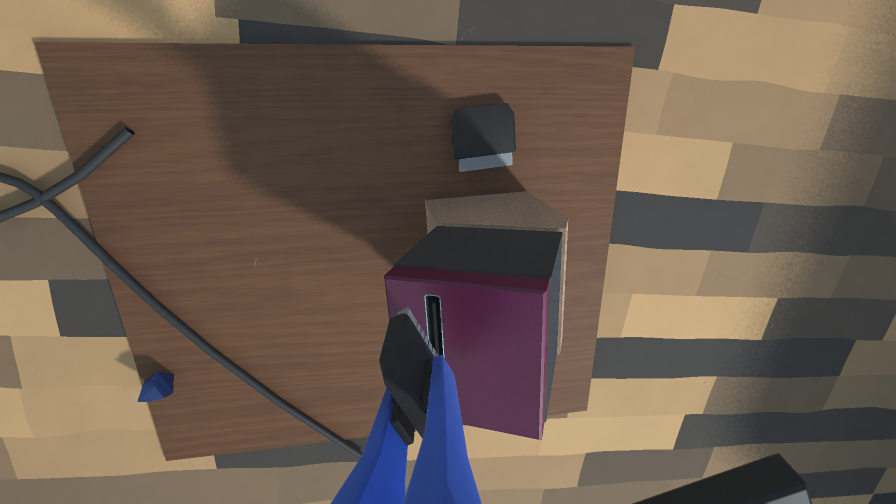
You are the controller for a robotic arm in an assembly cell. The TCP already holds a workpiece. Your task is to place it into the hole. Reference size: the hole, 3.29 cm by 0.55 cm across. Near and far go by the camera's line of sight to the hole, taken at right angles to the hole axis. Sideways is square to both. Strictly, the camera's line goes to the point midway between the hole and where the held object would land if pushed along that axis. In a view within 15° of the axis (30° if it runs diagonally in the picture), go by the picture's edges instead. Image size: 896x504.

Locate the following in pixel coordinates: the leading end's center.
(424, 345)
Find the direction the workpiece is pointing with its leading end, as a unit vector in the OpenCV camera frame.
[0.00, -0.35, 0.94]
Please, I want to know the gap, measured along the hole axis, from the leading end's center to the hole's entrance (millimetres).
11
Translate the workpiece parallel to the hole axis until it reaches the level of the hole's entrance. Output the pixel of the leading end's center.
(435, 329)
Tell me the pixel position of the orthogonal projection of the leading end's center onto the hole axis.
(424, 350)
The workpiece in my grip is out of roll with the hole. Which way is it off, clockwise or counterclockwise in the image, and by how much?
Counterclockwise, by 24°.
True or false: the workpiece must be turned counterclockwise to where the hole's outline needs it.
False
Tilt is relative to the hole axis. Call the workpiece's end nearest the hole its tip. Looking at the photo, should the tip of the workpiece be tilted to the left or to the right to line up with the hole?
To the right.
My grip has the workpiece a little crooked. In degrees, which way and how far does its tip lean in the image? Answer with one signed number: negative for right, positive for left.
15°
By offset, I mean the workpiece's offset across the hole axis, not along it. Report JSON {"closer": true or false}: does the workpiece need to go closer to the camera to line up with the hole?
{"closer": false}
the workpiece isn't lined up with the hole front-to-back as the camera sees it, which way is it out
forward, toward the camera
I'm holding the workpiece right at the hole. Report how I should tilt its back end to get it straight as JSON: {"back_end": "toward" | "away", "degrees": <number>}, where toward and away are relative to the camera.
{"back_end": "away", "degrees": 10}
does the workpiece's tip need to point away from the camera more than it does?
no
